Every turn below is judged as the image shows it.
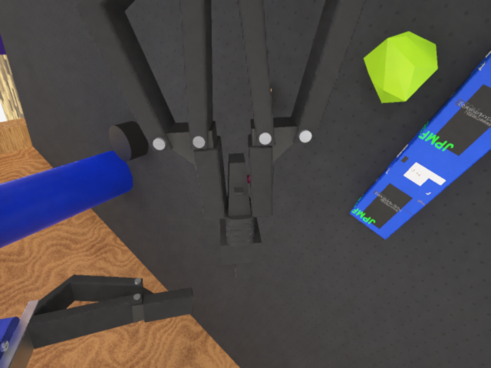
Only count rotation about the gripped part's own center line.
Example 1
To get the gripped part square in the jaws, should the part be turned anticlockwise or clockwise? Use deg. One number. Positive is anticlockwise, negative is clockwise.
-5
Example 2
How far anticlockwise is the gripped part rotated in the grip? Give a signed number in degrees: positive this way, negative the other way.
5
